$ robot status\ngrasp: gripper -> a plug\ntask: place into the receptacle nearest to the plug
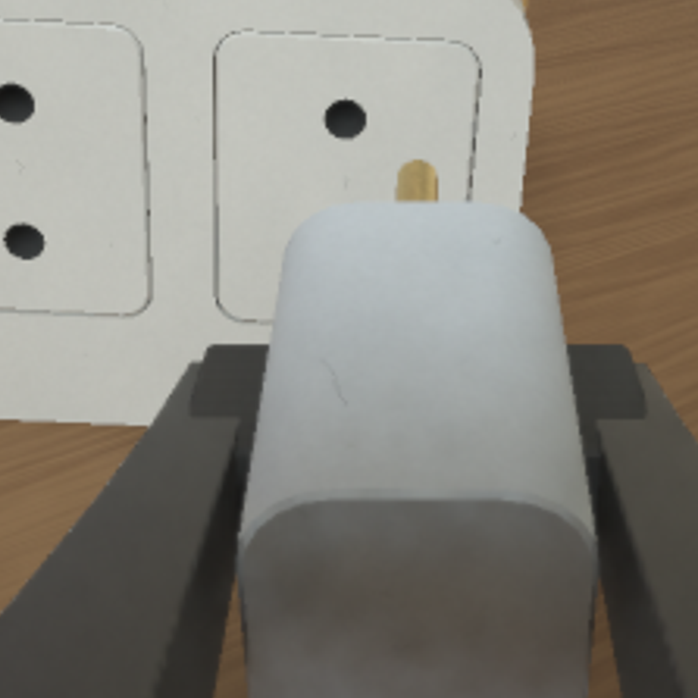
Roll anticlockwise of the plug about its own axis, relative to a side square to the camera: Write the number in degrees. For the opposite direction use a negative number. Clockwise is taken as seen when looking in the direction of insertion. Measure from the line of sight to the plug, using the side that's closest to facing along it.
0
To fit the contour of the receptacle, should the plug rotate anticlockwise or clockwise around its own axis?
Clockwise
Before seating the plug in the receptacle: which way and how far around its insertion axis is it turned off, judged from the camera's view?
counterclockwise 3°
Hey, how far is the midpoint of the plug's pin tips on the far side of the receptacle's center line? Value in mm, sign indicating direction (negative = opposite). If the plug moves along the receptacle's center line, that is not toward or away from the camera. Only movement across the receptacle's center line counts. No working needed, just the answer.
-3
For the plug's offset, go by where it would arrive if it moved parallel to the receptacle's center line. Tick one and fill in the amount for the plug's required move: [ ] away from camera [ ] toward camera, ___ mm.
Away from camera, 3 mm
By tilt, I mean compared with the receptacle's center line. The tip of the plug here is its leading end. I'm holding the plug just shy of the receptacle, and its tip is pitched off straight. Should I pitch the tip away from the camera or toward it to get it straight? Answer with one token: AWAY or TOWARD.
AWAY
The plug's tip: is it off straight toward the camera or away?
Toward, by 4°.
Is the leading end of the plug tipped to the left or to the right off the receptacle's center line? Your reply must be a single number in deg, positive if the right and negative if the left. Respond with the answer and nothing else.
+1
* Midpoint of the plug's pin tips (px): (417, 250)
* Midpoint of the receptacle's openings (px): (342, 189)
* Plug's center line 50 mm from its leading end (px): (417, 566)
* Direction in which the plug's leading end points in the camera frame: [0.02, -0.53, 0.85]
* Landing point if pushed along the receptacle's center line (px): (414, 170)
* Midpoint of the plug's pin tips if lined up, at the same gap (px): (336, 271)
